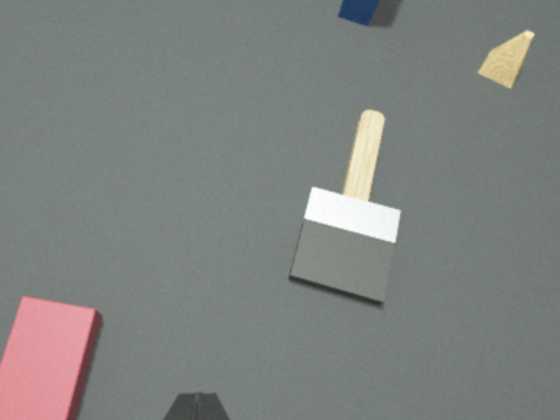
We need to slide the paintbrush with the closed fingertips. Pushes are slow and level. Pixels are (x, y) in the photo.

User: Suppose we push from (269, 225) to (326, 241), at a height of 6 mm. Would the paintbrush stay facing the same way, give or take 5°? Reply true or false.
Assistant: false
